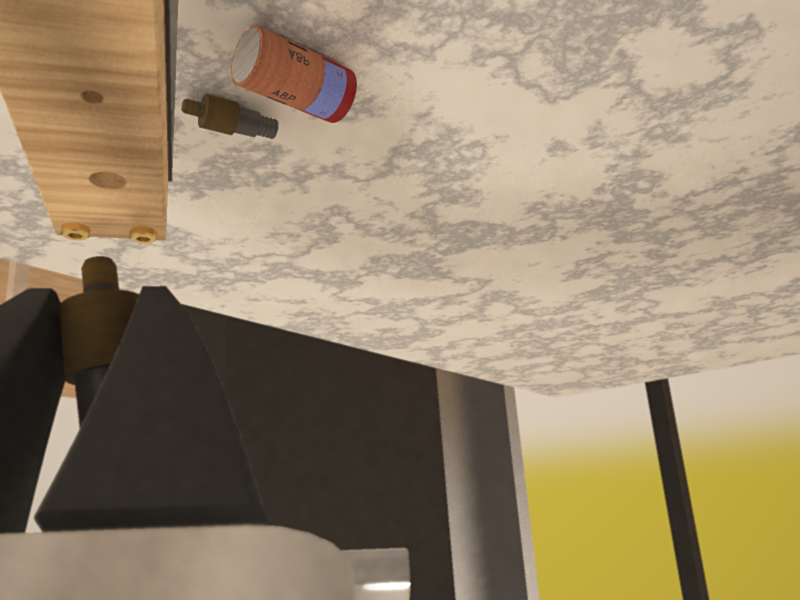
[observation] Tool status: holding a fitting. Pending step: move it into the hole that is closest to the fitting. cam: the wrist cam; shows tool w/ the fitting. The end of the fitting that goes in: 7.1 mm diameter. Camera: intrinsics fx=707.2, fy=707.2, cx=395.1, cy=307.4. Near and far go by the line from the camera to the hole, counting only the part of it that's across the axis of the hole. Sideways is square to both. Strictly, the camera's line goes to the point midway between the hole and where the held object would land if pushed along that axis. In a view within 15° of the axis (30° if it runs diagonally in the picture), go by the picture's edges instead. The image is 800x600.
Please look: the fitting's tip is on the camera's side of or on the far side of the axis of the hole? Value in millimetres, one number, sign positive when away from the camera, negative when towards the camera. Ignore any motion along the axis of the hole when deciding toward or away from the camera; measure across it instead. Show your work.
Tip at x=98, y=261, hole at x=107, y=180
Gap along the axis ≈ 20.2 mm
Pushed straight in, it lands at x=104, y=176
Its miss has a component of 3.4 px towards the camera
Scale that way ≈ 2.09 px/mm
Offset = 3.4 / 2.09 = 1.6 mm
Answer: -1.6
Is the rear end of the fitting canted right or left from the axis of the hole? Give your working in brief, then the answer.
Tip at x=98, y=261
20 mm back along its center line: x=107, y=350
If it were straight, that would be at x=92, y=352
The difference has a component of 15.1 px right
At about 5.28 px/mm, that's 15.1 / 5.28 = 2.9 mm
Its rear end leans asin(2.9 / 20) = 8° that way, so its tip points left
Answer: right
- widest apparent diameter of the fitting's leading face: 28 px
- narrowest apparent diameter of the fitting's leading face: 10 px
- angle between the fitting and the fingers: 31°
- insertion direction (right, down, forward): [-0.07, -0.95, 0.30]
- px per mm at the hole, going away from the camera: 2.1
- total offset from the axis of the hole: 1.8 mm
